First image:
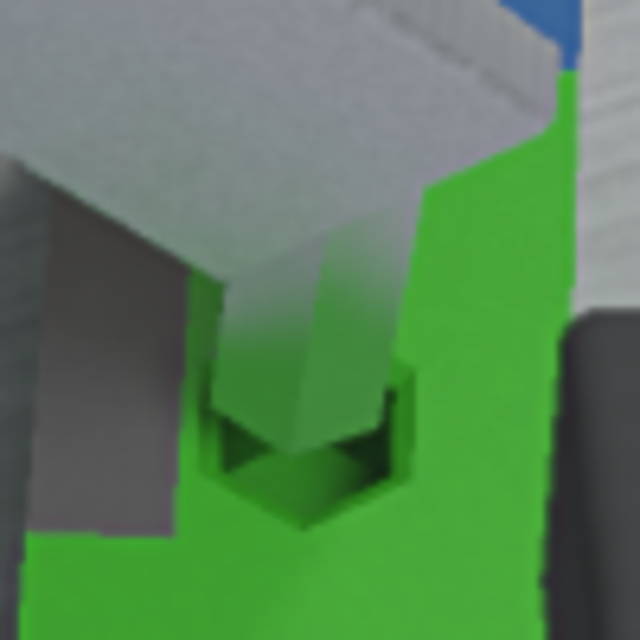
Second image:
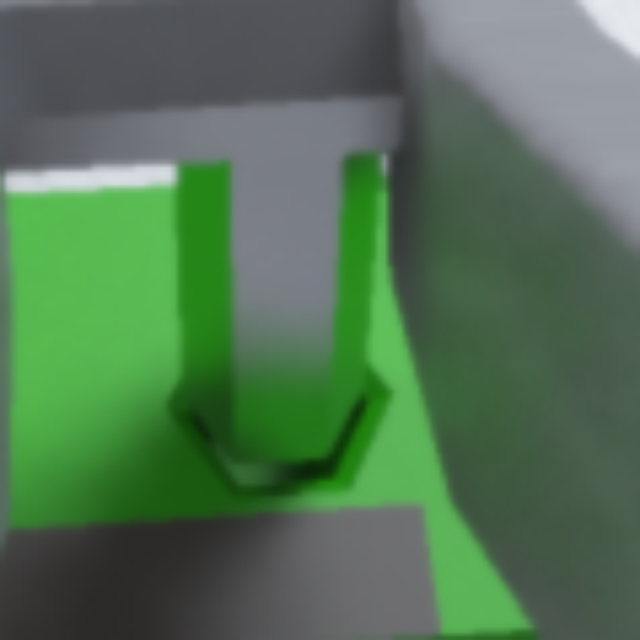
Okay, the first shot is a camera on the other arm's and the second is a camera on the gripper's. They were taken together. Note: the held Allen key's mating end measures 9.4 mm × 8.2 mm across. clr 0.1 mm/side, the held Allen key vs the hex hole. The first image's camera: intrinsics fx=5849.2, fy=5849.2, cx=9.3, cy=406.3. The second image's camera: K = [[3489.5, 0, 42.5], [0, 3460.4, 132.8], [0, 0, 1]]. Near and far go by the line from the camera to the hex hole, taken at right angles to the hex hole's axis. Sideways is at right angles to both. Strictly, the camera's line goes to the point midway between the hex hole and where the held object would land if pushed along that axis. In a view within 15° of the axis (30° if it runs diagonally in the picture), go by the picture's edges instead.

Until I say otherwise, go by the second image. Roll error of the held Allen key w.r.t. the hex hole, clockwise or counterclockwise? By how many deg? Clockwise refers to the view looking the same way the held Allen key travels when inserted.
2.8 degrees clockwise
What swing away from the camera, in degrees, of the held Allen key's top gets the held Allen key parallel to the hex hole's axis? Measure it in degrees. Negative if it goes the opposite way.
-1.1
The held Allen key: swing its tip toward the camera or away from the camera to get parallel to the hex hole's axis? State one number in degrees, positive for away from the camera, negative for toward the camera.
1.1
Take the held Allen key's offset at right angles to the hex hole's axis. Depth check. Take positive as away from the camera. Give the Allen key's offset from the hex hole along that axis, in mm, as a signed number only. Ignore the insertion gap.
-0.8
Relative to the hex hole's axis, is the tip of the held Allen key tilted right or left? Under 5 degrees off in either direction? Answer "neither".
Right
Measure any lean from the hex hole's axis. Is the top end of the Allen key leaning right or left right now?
Left
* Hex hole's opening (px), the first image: (307, 420)
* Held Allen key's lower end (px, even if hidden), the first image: (297, 381)
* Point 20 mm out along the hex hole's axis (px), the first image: (310, 222)
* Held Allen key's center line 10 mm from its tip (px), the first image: (316, 263)
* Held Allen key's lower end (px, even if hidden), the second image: (273, 393)
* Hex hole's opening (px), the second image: (280, 400)
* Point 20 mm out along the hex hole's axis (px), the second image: (338, 249)
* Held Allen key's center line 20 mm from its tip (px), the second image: (277, 212)
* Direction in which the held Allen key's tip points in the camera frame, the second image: [0.05, 0.49, 0.87]
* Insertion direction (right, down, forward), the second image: [-0.08, 0.43, 0.90]
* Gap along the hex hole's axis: 2.6 mm
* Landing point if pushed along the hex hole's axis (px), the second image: (266, 410)
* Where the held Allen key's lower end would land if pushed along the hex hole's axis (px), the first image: (297, 405)
